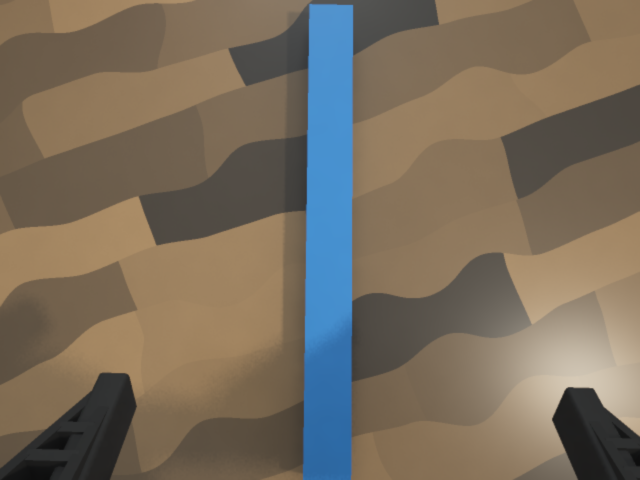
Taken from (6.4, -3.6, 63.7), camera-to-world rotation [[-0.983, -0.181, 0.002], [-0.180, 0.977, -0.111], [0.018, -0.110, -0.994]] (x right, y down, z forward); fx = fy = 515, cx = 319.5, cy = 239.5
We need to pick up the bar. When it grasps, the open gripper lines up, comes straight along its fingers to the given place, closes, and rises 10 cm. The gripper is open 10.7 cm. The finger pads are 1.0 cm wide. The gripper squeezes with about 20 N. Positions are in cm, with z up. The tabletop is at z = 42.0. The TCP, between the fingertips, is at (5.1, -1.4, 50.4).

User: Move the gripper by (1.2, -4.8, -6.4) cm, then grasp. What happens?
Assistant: The fingers miss it, and close on air.

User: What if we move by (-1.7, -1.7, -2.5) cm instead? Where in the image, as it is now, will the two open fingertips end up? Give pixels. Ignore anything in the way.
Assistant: (228, 327) and (580, 339)

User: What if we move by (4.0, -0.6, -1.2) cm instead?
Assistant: (10, 334) and (397, 346)

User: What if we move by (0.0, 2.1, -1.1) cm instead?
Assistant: (131, 460) and (527, 471)

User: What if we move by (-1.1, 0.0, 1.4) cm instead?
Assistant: (162, 410) and (635, 424)
